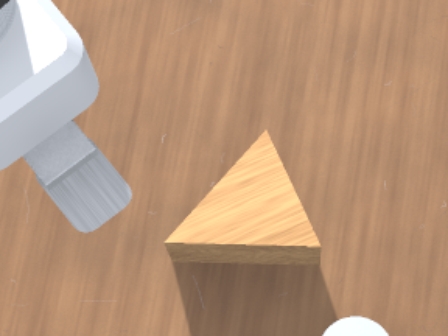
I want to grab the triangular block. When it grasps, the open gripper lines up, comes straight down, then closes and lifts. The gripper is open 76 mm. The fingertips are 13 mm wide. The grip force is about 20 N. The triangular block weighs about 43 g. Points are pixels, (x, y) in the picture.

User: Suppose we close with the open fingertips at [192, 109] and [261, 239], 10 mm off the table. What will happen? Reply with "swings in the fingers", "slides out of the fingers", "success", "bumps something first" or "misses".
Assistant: bumps something first
